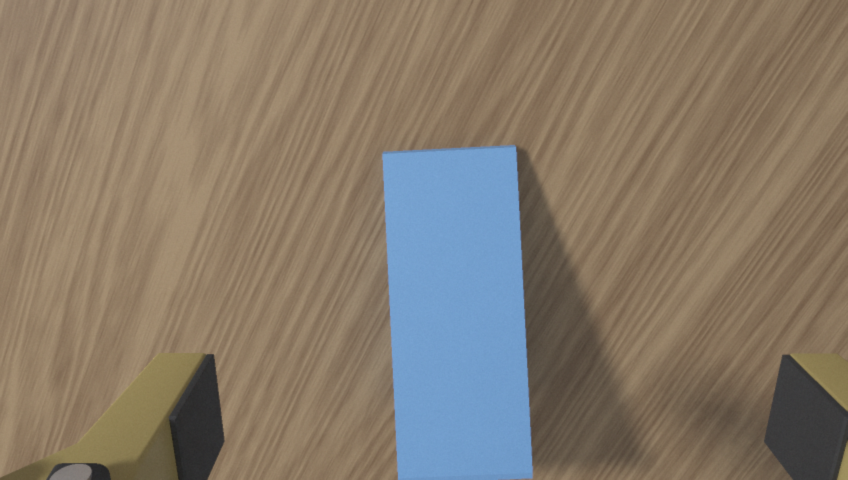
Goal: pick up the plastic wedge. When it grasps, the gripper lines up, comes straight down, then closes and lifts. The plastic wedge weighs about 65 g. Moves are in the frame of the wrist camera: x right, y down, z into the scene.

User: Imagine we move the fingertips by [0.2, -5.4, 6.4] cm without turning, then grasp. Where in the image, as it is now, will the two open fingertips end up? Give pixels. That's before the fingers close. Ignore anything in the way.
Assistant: [300, 140] and [656, 140]

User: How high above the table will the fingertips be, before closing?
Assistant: 1.8 cm

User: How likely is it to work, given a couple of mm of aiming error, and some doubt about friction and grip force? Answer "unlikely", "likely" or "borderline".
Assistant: unlikely

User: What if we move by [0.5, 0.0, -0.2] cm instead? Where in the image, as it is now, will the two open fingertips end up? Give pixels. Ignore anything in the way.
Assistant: [245, 401] and [807, 401]

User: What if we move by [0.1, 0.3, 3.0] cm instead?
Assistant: [266, 377] and [704, 378]

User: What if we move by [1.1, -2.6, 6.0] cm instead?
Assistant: [331, 244] and [694, 245]

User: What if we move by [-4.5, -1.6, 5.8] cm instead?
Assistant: [116, 285] and [483, 285]

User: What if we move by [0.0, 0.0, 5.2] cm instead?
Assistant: [283, 349] and [664, 349]
